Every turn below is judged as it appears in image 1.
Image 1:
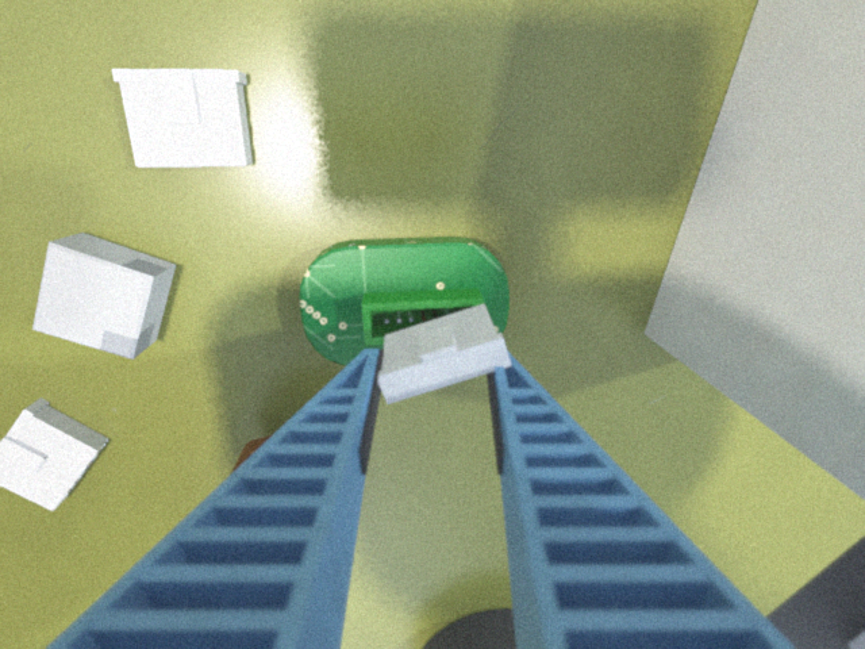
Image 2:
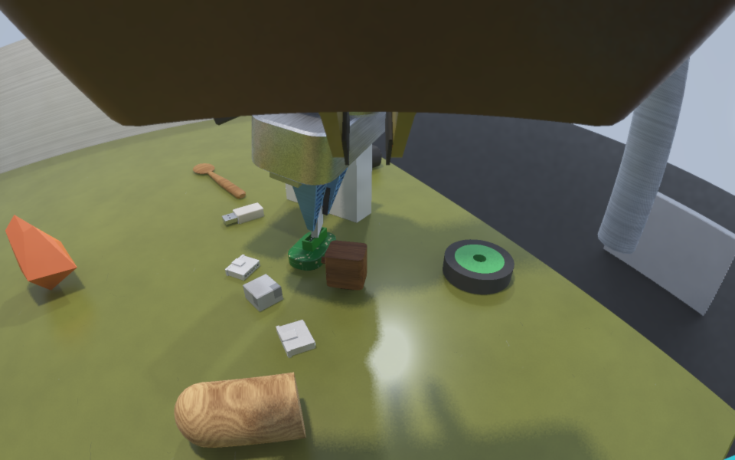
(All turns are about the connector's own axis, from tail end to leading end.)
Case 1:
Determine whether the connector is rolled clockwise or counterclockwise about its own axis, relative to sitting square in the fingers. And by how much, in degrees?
counterclockwise, 17.4 degrees
